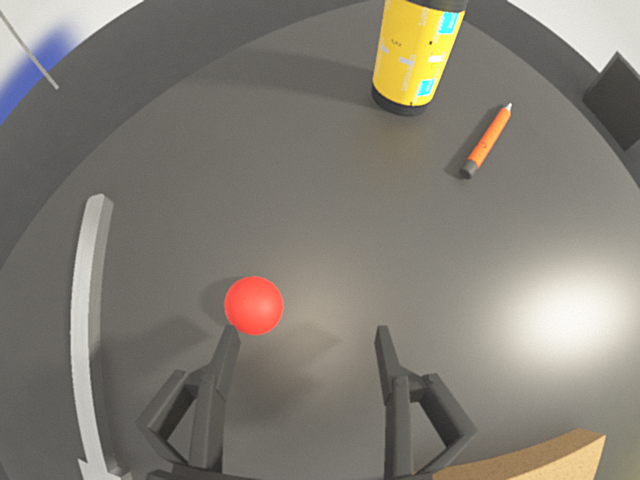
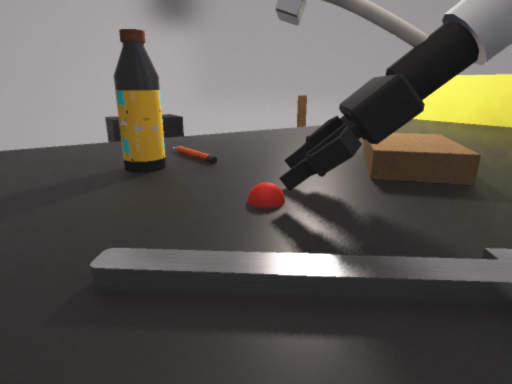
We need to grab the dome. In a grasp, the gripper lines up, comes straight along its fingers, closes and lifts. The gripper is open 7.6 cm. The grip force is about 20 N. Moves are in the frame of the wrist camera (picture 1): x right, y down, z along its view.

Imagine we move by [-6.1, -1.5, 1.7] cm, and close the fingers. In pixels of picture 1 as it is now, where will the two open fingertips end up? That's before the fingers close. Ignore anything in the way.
[160, 296] and [268, 302]

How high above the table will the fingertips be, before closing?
1.0 cm

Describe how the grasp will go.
A finger hits the dome on the way in.
